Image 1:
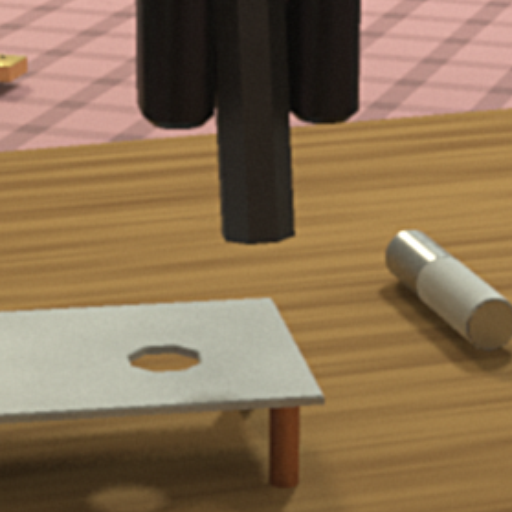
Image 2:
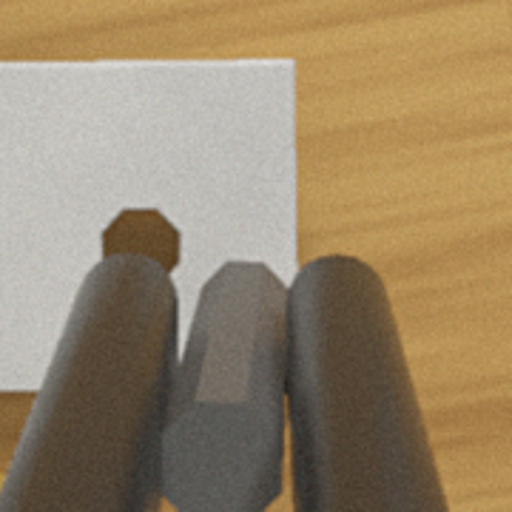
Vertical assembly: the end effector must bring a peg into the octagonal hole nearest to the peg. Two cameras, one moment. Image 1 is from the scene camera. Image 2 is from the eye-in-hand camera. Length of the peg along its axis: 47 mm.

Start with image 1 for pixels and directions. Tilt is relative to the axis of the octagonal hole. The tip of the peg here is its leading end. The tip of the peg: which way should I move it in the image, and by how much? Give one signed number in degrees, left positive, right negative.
3°
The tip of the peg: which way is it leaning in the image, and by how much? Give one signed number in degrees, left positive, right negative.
-3°
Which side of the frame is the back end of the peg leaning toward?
Left
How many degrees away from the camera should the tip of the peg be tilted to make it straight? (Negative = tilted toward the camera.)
4°
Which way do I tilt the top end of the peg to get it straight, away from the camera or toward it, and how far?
Toward the camera, 4 degrees
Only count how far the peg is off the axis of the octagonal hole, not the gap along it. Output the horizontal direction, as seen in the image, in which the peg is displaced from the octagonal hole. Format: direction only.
right
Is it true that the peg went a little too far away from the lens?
Yes
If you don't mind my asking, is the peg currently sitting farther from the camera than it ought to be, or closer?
farther
